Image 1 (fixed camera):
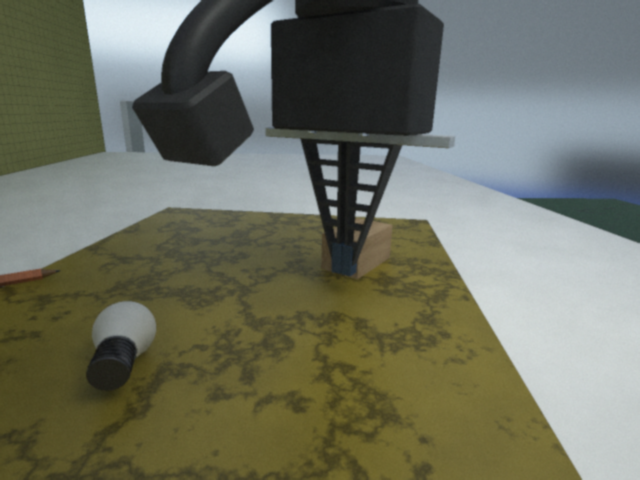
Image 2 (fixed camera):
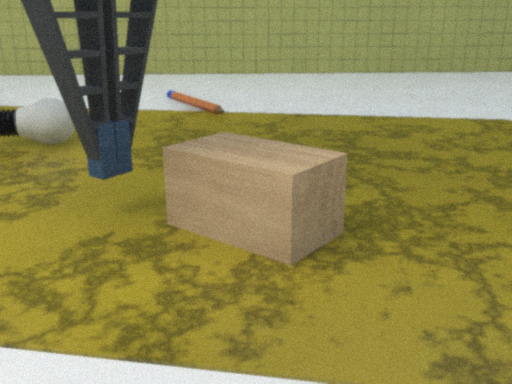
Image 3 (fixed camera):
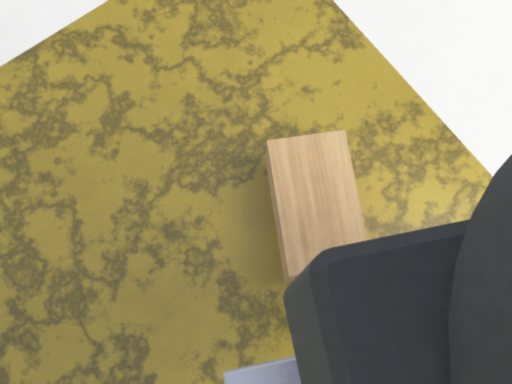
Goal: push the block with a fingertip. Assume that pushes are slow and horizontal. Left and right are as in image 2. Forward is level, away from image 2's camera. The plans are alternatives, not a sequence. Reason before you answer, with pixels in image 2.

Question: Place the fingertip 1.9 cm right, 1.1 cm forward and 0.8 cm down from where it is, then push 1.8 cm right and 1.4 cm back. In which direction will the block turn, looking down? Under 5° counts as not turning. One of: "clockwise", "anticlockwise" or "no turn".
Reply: Center of mass: (252, 190)
Path: (164, 184) to (203, 195)
The line of the push goes through the center of mass.
That leaves almost no lever to turn it.
Answer: no turn

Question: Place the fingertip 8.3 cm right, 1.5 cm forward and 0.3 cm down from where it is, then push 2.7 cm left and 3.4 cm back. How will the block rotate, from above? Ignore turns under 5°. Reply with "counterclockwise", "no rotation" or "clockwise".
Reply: Center of mass: (252, 190)
Path: (316, 169) to (253, 196)
The line of the push goes through the center of mass.
That leaves almost no lever to turn it.
Answer: no rotation

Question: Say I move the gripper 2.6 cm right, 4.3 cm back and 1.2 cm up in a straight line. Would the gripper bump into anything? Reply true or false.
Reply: Path of the gripper's tip: (111, 173) to (154, 176)
Height above the table: 1.6 cm to 2.7 cm
Nothing is in the way.
Answer: false

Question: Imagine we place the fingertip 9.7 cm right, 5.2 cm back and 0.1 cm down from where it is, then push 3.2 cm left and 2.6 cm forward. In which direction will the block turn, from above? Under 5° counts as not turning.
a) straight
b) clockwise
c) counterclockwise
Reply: Center of mass: (252, 190)
Path: (389, 224) to (278, 196)
Looking along the push, its line passes 0.1 cm left of the center of mass.
That leaves almost no lever to turn it.
Answer: a

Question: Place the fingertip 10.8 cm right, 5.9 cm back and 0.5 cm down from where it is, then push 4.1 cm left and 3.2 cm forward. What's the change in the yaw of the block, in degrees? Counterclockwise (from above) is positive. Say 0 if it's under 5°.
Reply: Center of mass: (252, 190)
Path: (428, 245) to (282, 207)
The line of the push goes through the center of mass.
That leaves almost no lever to turn it.
Answer: 0
